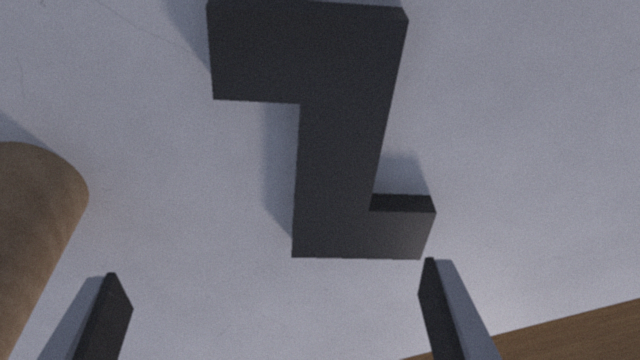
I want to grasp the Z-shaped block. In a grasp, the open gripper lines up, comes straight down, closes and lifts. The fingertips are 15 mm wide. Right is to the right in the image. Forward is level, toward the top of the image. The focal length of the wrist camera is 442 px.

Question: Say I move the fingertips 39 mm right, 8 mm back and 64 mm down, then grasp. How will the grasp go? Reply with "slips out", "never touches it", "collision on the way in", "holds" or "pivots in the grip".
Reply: holds

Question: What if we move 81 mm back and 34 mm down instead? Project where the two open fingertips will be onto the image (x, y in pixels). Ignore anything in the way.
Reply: [204, 337] and [374, 328]

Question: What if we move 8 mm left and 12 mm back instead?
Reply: [110, 319] and [385, 305]
